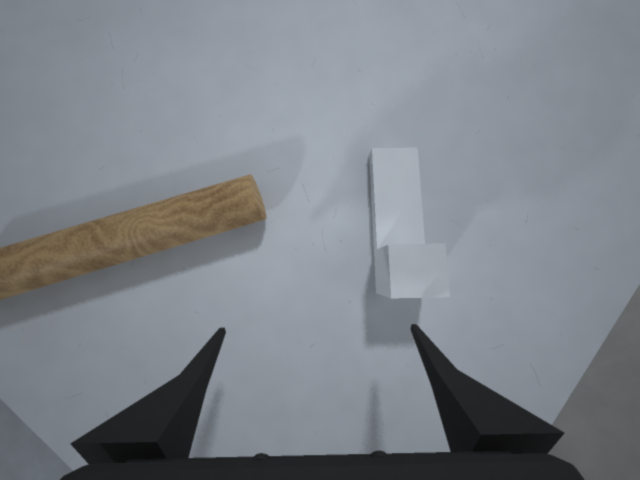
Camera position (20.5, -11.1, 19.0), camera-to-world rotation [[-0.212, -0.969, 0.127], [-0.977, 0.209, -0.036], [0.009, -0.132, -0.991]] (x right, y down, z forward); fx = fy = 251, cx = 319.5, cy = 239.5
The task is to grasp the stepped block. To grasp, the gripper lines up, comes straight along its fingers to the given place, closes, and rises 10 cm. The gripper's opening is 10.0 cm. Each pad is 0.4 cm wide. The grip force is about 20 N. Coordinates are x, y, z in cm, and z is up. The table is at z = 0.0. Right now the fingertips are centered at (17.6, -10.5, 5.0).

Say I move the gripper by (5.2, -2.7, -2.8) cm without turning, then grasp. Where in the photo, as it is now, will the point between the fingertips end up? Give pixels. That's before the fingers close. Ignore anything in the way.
(340, 232)

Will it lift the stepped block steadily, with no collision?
No.

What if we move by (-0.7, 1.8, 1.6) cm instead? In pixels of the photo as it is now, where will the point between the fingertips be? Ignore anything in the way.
(283, 360)

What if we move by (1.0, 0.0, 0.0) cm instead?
(314, 308)
